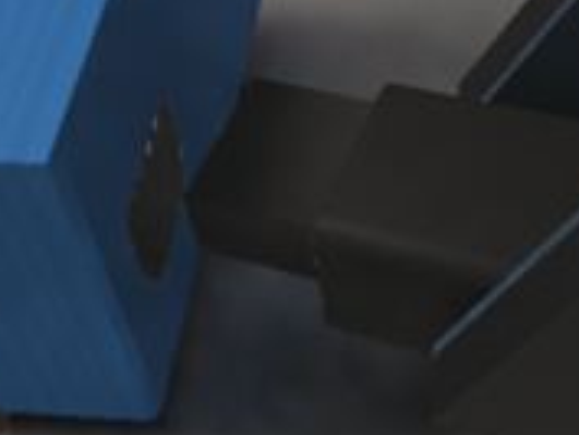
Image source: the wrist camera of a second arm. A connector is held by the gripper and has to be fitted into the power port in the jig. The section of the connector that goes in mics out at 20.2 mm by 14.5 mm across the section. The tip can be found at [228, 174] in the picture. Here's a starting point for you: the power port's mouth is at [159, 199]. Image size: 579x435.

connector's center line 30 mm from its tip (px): [462, 230]
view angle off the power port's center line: 73°
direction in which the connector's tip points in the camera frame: [-0.92, -0.24, 0.32]
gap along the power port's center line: 7.7 mm
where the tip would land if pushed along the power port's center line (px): [168, 172]
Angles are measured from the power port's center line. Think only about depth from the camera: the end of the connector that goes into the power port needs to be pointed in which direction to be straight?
Toward the camera
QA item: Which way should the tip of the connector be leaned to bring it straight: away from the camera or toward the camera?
The tip should be leaned 9° toward the camera.
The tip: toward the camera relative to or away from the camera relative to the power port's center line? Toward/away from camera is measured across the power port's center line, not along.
away
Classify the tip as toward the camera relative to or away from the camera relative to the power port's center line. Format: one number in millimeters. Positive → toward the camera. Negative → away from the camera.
-3.2
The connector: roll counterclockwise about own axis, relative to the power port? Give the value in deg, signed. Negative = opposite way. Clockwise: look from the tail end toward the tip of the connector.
+1
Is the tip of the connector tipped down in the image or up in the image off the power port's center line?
up
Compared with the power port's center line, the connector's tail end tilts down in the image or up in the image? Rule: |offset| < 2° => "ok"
down
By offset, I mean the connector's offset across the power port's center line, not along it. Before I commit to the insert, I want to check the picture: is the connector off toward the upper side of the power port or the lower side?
It's off toward the upper side in the picture.
